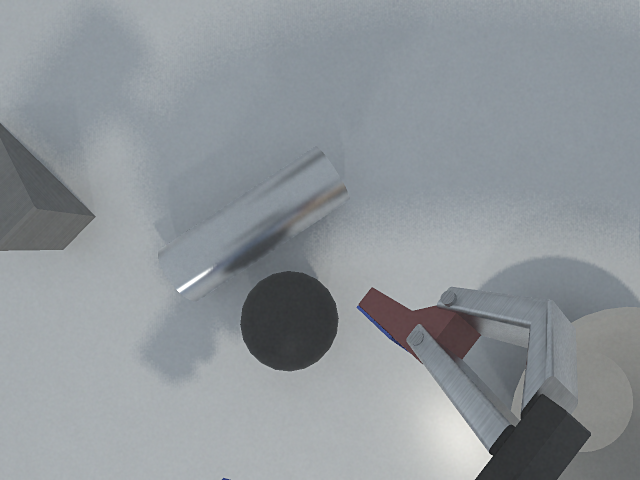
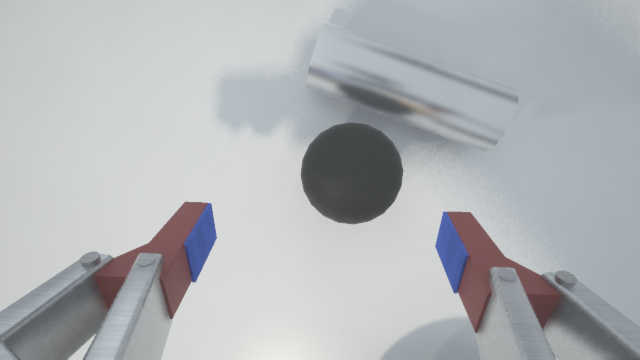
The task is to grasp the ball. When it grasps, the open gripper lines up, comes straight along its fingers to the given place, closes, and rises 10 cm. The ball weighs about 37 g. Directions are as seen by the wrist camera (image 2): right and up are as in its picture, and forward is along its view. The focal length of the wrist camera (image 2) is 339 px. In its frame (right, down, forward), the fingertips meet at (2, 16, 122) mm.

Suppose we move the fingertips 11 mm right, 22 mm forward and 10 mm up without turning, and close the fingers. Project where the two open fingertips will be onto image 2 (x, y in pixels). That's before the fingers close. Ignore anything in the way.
(254, 191) and (445, 198)

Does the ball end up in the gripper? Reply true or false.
false

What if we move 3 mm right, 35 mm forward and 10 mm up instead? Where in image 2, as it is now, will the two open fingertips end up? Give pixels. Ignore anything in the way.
(245, 190) and (419, 196)

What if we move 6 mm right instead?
(229, 220) and (454, 229)

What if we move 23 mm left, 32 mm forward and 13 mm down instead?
(186, 241) and (363, 248)
